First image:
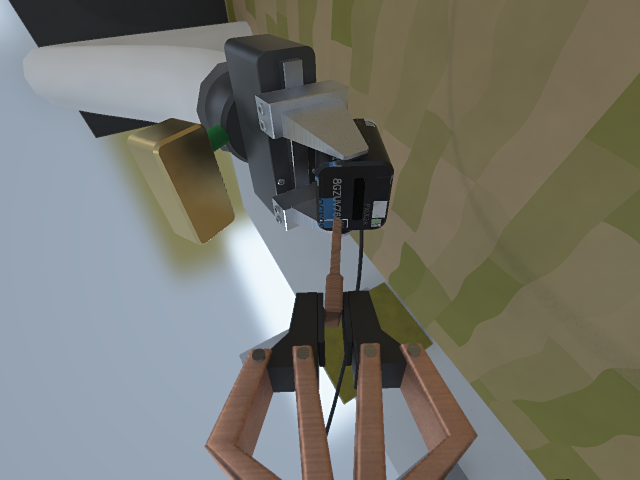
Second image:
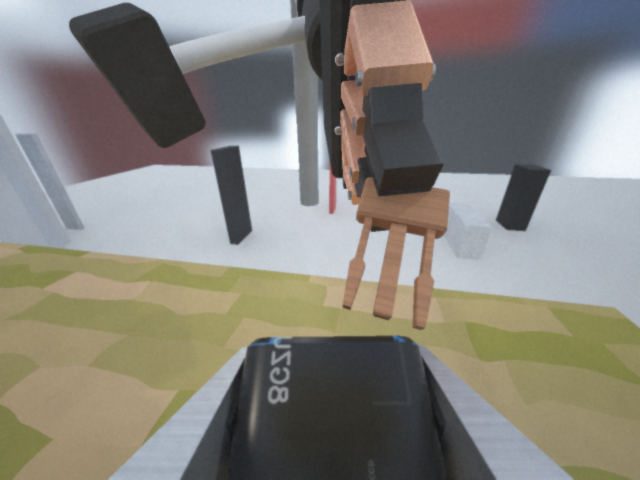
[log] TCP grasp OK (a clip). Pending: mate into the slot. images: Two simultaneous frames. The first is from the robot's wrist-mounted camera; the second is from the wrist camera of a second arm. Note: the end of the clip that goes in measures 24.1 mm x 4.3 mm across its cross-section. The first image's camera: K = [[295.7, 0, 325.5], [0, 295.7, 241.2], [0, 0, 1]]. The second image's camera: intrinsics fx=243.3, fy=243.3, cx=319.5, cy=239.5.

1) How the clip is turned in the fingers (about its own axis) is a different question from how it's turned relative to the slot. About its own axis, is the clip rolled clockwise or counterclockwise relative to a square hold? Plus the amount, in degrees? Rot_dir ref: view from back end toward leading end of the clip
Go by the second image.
Clockwise, 1 deg
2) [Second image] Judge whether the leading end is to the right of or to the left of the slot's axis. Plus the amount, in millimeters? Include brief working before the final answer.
Leading end at [381, 317], slot at [331, 350]
Gap along the axis ≈ 6.5 mm
Pushed straight in, it lands at [385, 342]
Its miss has a component of 54.3 px right
Scale that way ≈ 3.65 px/mm
Offset = 54.3 / 3.65 = 14.9 mm
Final answer: Right, 14.9 mm
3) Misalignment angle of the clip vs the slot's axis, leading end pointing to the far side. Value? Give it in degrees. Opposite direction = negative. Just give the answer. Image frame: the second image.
4
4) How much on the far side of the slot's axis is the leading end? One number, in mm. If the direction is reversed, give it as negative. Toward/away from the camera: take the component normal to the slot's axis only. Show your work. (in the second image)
The second image: leading end at [381, 317], slot at [331, 350]
The first image: leading end at [336, 230], slot at [358, 200]
Let g be the gap along the axis, d the offset away from the second image's camera, and s the offset to the right in the second image
s ≈ 14.9 mm
In the second image it looks 8.1 mm out along the axis: 0.99 g - 0.15 d + 0.01 s = 8.1
In the first image it looks -13.8 mm across the axis (right is positive): 0.95 d - 0.3 s = -13.8
Solving: g = 6.5 mm, d = -9.8 mm
Final answer: -9.8
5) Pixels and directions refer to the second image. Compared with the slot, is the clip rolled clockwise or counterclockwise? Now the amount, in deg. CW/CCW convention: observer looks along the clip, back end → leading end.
Clockwise, 2 deg
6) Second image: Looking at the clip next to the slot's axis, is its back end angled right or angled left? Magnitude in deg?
Right, 18 deg
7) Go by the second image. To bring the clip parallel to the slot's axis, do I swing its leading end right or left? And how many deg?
Right, 18 deg
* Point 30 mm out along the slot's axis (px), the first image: [366, 241]
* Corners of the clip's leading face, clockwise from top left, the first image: [333, 218], [342, 219], [339, 241], [331, 241]
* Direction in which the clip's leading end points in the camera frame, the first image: [0.06, -0.87, 0.49]
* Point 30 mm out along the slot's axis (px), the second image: [328, 261]
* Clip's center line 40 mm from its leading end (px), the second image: [402, 201]
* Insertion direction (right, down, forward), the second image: [0.00, 0.83, -0.55]
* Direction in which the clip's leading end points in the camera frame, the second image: [-0.29, 0.85, -0.43]
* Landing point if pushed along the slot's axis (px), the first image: [335, 222]
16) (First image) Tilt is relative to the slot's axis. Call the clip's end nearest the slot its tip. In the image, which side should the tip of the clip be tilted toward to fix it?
Left
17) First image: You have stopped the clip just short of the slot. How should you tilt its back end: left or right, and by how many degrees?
Right, 8°
